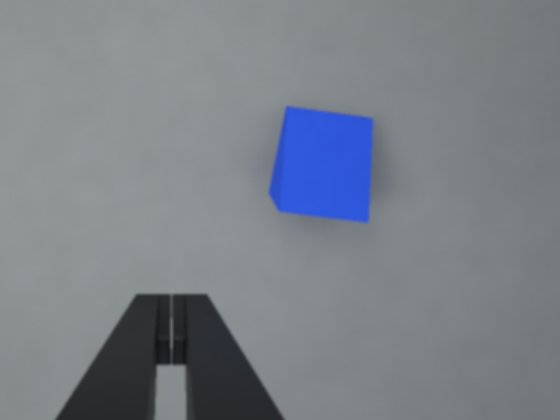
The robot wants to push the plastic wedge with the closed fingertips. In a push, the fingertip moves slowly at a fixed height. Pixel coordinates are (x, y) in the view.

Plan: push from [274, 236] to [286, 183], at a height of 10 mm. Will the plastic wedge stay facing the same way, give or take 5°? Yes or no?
No
